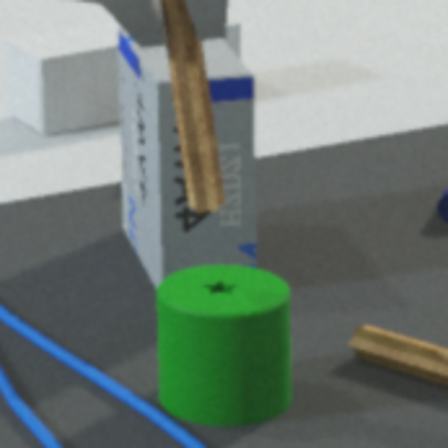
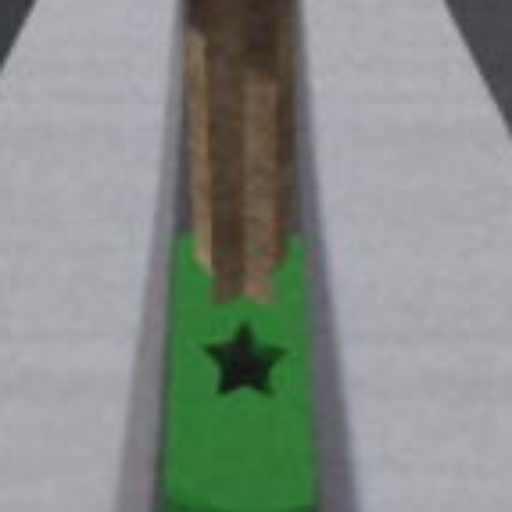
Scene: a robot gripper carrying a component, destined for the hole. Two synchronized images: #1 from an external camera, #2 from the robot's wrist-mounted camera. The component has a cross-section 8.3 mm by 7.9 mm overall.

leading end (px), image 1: (207, 206)
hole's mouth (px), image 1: (220, 288)
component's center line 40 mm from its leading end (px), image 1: (183, 43)
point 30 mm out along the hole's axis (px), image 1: (218, 168)
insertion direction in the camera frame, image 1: [0.08, 0.96, 0.27]
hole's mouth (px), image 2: (245, 361)
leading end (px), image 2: (242, 271)
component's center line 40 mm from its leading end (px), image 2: (240, 6)
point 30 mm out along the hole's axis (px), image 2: (286, 211)
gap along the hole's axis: 21.0 mm
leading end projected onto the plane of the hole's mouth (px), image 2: (218, 371)
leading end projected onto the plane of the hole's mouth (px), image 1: (209, 289)
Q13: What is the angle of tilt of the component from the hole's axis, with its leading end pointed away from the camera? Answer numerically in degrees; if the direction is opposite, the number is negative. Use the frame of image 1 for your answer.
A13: -1
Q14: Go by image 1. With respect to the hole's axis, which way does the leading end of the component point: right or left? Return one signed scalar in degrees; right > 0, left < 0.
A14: 7
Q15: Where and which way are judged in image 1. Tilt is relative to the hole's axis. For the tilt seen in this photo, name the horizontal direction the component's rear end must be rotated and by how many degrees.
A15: Right, 7°
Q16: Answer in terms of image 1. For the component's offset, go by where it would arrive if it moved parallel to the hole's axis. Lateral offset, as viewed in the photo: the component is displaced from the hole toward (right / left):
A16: Left
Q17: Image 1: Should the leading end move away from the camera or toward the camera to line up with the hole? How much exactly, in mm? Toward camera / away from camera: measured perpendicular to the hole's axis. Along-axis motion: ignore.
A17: away, 1.2 mm
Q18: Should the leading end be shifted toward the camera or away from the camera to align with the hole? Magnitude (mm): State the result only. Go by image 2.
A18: away, 1.8 mm
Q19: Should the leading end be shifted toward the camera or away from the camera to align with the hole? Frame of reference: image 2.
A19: away
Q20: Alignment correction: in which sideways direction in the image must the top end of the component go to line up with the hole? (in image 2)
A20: Right
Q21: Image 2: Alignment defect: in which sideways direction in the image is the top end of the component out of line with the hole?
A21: Left
